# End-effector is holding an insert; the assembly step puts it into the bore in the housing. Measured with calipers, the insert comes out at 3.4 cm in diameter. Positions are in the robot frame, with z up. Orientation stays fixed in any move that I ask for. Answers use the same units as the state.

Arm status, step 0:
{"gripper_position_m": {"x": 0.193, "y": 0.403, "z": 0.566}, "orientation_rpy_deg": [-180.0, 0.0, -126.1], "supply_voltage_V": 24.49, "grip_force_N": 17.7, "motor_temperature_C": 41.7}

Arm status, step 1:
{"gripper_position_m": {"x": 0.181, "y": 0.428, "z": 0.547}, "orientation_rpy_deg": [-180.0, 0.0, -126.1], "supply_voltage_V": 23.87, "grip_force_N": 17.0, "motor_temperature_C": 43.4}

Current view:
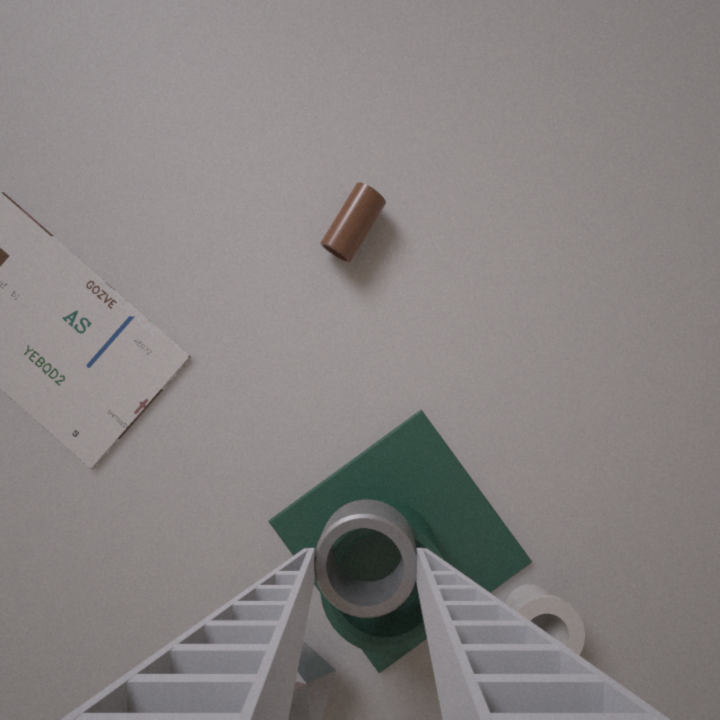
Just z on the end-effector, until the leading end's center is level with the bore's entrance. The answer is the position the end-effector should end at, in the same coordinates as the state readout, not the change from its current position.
{"x": 0.181, "y": 0.428, "z": 0.546}

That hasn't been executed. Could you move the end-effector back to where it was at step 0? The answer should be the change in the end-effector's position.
{"x": 0.012, "y": -0.025, "z": 0.019}
